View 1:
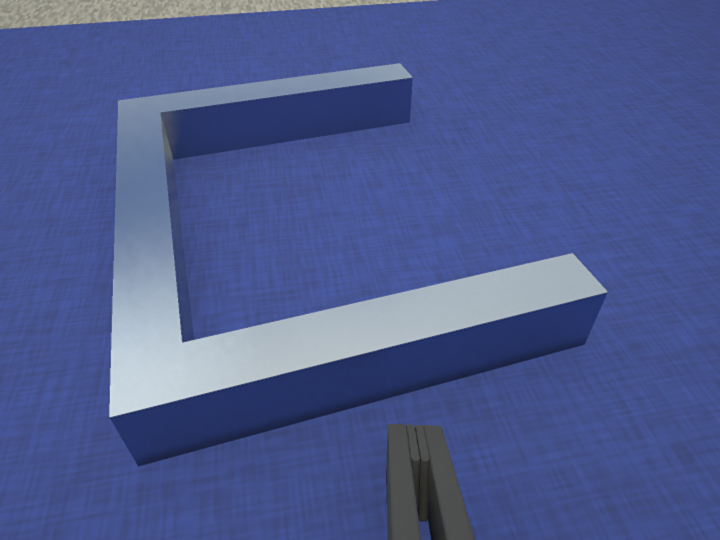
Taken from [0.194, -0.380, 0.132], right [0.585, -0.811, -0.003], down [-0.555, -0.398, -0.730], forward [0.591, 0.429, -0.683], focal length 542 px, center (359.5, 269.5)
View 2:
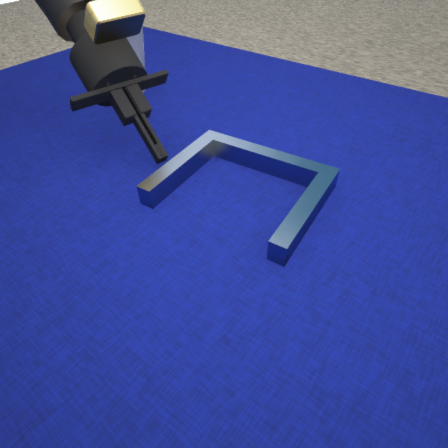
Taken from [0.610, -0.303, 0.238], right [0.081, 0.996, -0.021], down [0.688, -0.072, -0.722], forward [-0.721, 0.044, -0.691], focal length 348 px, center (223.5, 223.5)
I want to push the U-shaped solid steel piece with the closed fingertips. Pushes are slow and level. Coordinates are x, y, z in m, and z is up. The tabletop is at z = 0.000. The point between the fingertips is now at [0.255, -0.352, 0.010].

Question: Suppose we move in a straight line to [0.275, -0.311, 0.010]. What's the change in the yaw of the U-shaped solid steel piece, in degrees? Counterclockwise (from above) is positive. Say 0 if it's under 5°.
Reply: 0
